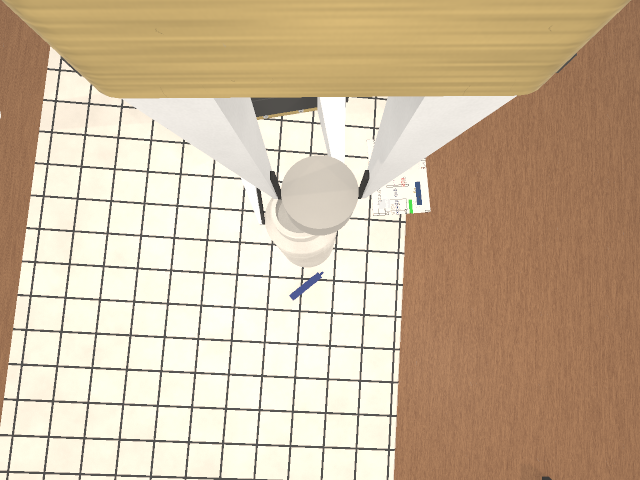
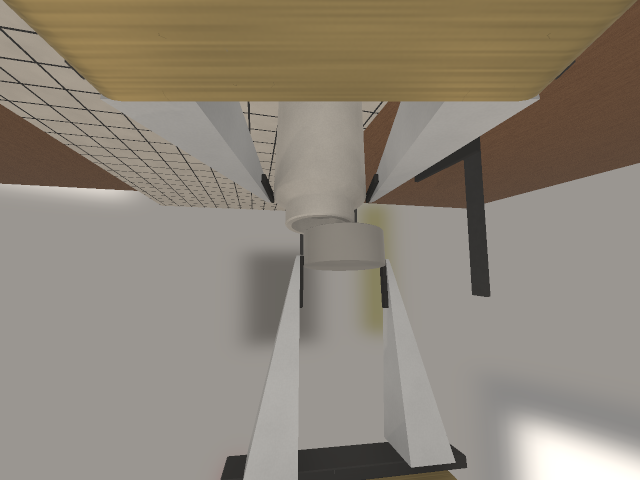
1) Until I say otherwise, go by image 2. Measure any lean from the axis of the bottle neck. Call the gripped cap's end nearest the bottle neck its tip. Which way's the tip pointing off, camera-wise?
Toward the camera.

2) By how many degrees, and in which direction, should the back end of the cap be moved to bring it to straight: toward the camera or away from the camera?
1.9°, toward the camera

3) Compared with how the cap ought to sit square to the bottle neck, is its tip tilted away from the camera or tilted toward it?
Toward it

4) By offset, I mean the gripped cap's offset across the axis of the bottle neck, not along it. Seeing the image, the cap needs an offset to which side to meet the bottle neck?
The left

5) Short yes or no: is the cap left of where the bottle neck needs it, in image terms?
No

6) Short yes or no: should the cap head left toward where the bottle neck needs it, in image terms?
Yes
